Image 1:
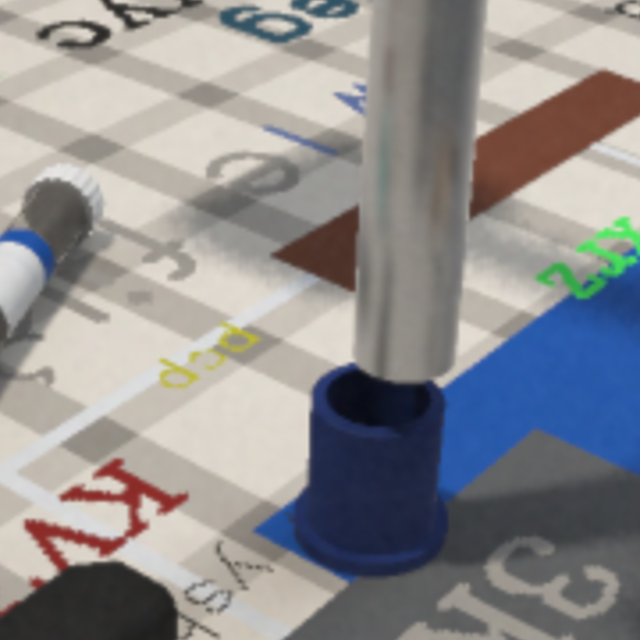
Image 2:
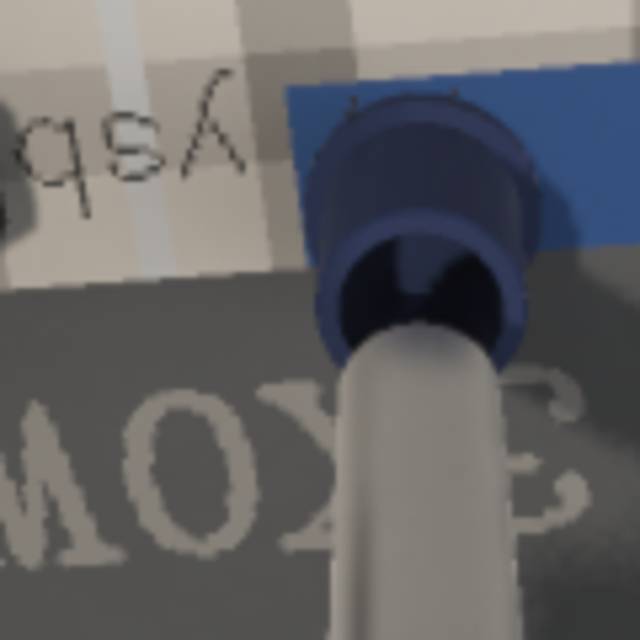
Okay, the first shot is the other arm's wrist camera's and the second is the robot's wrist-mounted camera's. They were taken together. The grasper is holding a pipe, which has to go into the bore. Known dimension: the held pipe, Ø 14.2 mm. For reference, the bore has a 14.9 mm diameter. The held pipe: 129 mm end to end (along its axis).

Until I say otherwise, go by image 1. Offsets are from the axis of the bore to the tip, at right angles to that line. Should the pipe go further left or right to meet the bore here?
left

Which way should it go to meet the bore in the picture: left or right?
Left

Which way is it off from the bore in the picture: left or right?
Right

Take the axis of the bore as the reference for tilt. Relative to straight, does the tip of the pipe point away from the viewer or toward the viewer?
toward

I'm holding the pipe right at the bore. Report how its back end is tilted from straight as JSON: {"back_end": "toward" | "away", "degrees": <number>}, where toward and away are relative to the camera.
{"back_end": "away", "degrees": 2}

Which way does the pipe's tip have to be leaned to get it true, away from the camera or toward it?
Away

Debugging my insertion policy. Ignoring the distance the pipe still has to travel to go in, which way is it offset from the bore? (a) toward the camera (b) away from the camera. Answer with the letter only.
a

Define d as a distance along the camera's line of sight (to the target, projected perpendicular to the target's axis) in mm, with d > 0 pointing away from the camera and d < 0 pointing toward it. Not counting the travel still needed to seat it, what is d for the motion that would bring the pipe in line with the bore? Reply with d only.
2.7

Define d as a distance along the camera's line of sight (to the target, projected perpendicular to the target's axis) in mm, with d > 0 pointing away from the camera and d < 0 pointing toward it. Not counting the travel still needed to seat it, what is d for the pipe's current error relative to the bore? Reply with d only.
-2.7
